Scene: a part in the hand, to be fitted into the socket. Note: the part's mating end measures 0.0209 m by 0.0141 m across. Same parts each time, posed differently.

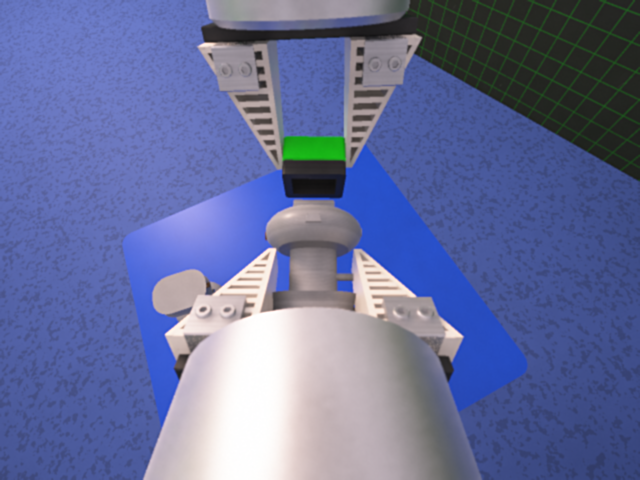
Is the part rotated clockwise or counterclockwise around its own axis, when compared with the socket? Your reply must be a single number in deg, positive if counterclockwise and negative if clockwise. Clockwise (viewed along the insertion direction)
0

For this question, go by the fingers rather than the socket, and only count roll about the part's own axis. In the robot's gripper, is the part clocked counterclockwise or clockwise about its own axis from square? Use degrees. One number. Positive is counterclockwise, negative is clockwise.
0

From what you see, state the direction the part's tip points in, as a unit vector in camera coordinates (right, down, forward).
[0.01, -0.94, 0.33]

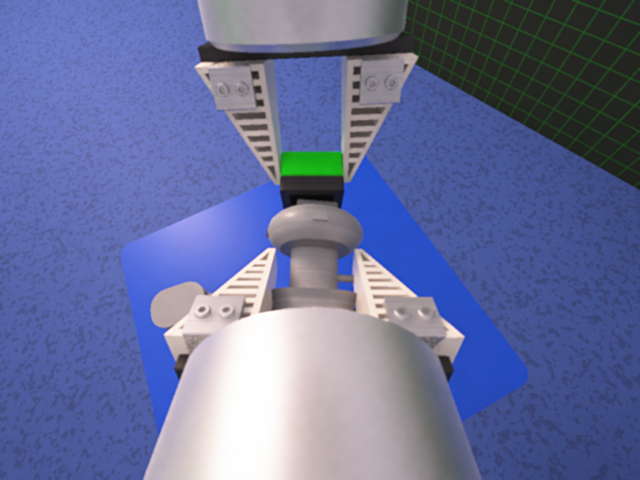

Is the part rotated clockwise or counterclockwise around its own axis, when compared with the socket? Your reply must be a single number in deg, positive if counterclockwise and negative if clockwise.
-6

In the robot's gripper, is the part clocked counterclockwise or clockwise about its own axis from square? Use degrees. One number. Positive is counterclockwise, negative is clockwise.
-6

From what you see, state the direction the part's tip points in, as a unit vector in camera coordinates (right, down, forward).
[0.03, -0.92, 0.38]

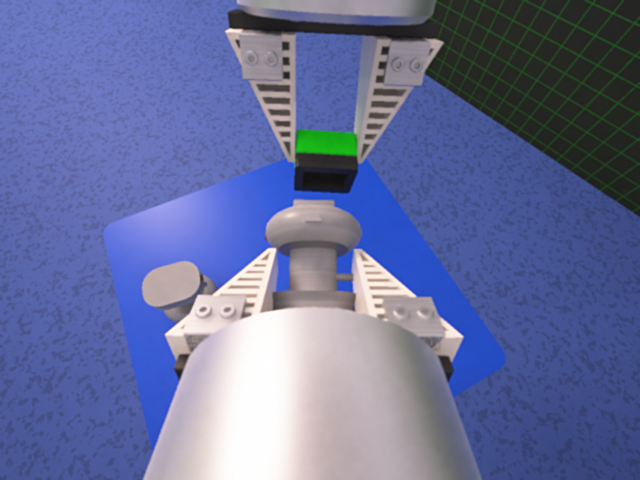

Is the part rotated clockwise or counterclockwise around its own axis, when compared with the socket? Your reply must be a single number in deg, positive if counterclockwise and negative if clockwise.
5

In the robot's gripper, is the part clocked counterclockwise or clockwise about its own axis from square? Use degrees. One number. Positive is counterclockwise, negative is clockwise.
0

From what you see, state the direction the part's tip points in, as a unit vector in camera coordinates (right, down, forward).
[0.01, -0.94, 0.33]
